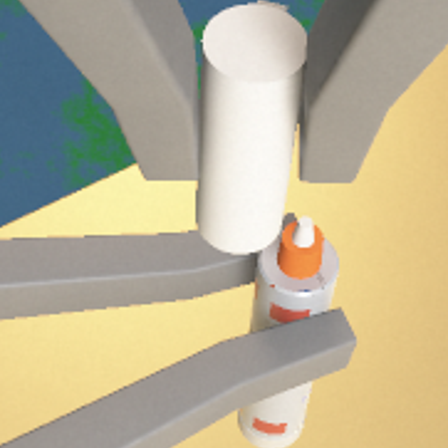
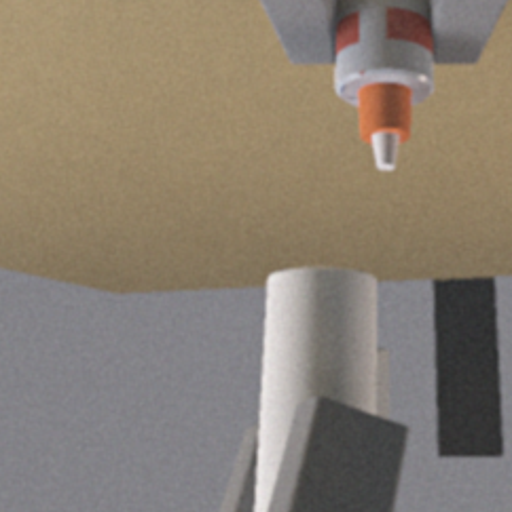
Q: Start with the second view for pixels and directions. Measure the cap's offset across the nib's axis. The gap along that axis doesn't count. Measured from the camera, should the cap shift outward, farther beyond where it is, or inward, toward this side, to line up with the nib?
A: Outward
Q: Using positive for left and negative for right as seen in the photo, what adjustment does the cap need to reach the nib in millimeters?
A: -8.9 mm
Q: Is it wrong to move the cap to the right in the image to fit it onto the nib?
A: No
